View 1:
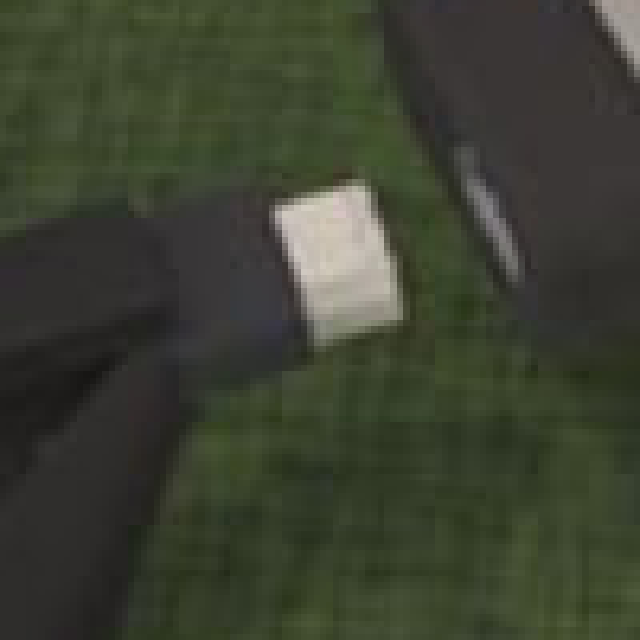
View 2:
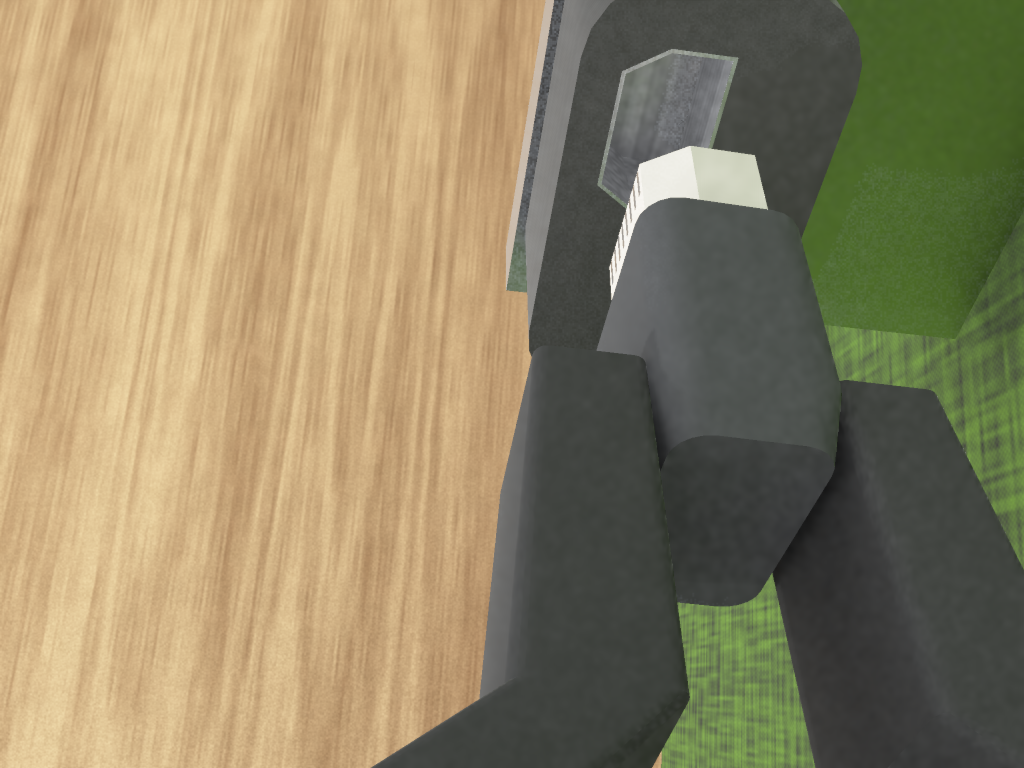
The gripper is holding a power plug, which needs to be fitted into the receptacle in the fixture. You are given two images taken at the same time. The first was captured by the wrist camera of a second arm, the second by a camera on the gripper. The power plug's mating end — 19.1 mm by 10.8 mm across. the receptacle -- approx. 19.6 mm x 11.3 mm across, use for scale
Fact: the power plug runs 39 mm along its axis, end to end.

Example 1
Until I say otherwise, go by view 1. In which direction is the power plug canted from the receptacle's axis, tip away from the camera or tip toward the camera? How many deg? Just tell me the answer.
toward, 3°

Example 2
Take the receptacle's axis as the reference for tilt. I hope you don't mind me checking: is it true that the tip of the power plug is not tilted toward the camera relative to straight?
No

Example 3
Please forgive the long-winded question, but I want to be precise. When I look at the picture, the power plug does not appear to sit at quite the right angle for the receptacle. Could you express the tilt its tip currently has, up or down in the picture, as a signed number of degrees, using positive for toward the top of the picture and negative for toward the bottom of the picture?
-6°

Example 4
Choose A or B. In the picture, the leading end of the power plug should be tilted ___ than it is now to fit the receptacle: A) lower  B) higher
B

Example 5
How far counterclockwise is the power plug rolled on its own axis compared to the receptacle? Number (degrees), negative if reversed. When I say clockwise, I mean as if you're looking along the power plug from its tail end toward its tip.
-1

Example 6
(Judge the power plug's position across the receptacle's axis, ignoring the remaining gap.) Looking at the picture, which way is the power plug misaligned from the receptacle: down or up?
Up

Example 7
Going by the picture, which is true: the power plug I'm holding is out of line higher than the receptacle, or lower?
higher

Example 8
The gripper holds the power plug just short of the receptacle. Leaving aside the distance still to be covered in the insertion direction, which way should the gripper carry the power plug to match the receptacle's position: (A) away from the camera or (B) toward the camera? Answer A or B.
B

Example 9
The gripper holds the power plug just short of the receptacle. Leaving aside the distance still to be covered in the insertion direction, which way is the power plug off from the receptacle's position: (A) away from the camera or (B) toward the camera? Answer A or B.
A
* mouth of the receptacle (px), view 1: [487, 210]
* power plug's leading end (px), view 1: [380, 242]
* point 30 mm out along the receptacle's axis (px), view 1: [288, 292]
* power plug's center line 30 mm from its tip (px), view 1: [173, 304]
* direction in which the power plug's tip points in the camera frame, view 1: [0.94, -0.28, 0.19]
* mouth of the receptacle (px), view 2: [661, 136]
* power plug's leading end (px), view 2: [674, 223]
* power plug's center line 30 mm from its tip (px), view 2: [705, 445]
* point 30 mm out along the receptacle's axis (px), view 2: [700, 290]
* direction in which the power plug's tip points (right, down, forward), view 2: [0.02, -0.73, 0.69]
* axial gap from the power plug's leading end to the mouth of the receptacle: 15.4 mm
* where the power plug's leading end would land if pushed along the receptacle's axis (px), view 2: [657, 151]
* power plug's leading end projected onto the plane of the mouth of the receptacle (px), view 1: [482, 200]

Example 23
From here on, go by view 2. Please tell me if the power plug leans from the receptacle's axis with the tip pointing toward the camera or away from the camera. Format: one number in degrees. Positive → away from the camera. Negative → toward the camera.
-5

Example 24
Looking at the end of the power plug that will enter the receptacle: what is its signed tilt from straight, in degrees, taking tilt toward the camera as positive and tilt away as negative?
5°

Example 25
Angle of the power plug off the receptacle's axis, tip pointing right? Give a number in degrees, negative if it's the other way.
3
